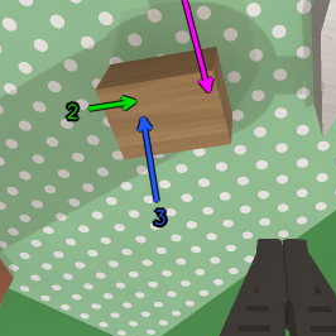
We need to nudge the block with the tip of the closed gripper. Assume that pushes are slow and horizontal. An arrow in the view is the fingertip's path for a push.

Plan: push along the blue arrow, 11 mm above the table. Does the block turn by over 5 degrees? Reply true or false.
true
